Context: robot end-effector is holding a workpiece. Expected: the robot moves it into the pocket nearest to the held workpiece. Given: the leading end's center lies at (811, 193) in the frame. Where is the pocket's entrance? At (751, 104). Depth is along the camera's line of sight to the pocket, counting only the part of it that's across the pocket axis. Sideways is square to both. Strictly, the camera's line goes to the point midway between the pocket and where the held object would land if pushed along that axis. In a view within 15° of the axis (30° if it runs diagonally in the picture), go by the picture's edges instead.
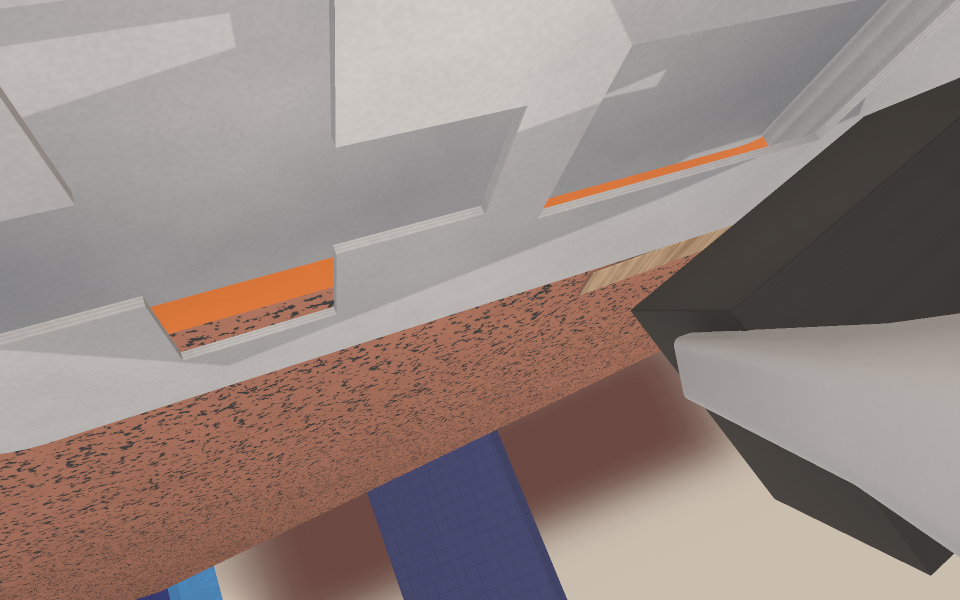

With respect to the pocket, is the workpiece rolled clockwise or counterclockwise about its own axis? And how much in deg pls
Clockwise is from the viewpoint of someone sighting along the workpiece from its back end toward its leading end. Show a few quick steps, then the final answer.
Across its leading end, its midline runs from (672, 310) to (941, 84)
Matched to the pocket, that would run from (698, 306) to (903, 101)
So it's rolled about 14° counterclockwise
=> Counterclockwise, 14 deg
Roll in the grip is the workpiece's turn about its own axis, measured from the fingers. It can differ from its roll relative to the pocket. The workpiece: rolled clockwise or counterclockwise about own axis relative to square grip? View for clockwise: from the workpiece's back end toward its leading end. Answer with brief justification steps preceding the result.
Across its leading end, its midline runs from (672, 310) to (941, 84)
Square in the fingers, that would run from (706, 304) to (894, 106)
So it's rolled about 18° counterclockwise
=> Counterclockwise
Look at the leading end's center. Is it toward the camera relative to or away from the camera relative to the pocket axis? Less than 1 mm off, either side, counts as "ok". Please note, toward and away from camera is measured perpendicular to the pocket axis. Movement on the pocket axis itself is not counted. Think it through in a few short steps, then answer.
Leading end at (811, 193), pocket at (751, 104)
Gap along the axis ≈ 14.6 mm
Pushed straight in, it lands at (763, 118)
Its miss has a component of 18.2 px away from the camera
Scale that way ≈ 2.2 px/mm
Offset = 18.2 / 2.2 = 8.3 mm
=> Away
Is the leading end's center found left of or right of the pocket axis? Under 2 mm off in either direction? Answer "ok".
ok
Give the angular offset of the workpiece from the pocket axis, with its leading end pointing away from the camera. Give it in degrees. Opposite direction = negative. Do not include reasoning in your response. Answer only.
-26
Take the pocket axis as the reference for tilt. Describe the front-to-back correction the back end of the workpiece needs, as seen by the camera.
Leaning toward the camera
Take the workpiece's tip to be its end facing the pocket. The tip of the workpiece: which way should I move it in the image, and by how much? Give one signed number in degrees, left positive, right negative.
-3°
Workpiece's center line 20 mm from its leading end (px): (884, 295)
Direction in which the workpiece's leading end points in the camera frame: [-0.62, -0.78, -0.08]
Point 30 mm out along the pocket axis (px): (860, 277)
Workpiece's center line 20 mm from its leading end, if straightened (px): (883, 307)
